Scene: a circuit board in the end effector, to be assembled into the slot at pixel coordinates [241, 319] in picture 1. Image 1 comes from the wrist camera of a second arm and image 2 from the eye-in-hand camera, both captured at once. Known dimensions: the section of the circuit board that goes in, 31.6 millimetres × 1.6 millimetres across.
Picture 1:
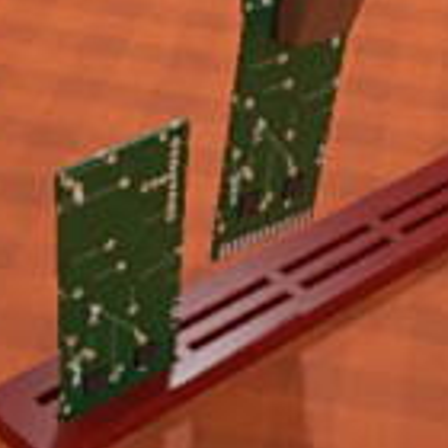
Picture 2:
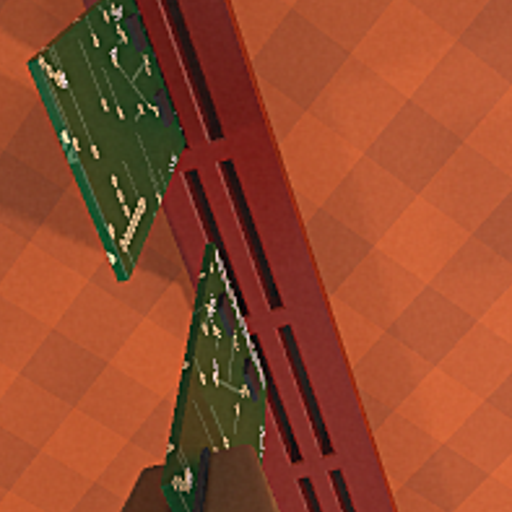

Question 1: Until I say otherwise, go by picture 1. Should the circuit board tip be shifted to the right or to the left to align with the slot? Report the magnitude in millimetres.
2.7 mm left
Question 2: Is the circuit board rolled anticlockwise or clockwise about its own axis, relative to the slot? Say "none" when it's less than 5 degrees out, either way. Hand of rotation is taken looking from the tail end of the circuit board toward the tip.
none
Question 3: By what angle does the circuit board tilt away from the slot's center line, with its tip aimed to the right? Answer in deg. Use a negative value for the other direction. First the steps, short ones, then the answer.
Tip at [262, 240]
30 mm back along its center line: [282, 121]
If it were straight, that would be at [275, 123]
The difference has a component of 6.7 px to the right
At about 4.71 px/mm, that's 6.7 / 4.71 = 1.4 mm
Its tail end leans asin(1.4 / 30) = 3° that way, so its tip points to the left
Answer: -3
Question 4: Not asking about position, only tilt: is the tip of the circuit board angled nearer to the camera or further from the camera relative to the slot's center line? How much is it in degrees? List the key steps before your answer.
Tip at [262, 240]
30 mm back along its center line: [282, 121]
If it were straight, that would be at [275, 123]
The difference has a component of 3.7 px further from the camera
At about 2.41 px/mm, that's 3.7 / 2.41 = 1.5 mm
Its tail end leans asin(1.5 / 30) = 3° that way, so its tip points nearer to the camera
Answer: 3 degrees nearer
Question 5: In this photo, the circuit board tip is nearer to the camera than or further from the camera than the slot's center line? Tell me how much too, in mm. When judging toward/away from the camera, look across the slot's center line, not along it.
7.8 mm further
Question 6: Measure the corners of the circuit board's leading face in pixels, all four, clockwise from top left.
[209, 260], [306, 219], [311, 222], [214, 263]
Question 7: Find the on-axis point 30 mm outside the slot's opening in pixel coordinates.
[253, 211]
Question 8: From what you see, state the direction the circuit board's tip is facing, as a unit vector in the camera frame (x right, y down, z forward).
[-0.14, 0.75, 0.65]
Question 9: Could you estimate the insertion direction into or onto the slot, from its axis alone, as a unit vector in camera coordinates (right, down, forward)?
[-0.09, 0.72, 0.69]
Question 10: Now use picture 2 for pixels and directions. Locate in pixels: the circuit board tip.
[237, 315]
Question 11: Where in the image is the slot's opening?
[216, 247]
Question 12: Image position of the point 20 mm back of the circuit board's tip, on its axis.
[230, 376]
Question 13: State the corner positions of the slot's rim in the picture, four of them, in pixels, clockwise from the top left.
[182, 173], [195, 169], [249, 316], [236, 319]
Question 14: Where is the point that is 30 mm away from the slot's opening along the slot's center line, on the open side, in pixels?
[200, 316]
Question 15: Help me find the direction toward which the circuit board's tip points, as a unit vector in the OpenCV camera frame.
[-0.02, -0.48, 0.88]
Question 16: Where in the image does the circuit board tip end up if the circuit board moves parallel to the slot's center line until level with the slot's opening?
[244, 276]
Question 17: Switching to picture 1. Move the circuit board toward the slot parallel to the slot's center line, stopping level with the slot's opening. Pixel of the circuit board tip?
[255, 300]
